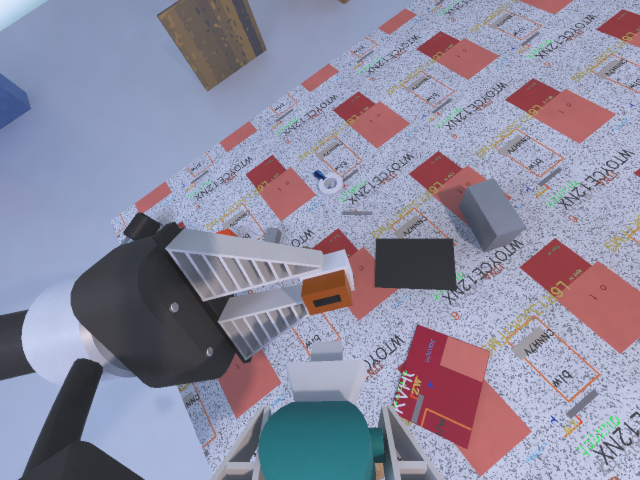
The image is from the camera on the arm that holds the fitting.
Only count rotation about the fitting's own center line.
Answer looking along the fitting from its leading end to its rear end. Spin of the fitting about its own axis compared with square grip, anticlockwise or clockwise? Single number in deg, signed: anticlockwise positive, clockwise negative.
-9
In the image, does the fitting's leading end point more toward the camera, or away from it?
Away
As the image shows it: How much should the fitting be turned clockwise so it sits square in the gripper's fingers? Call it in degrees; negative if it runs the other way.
9
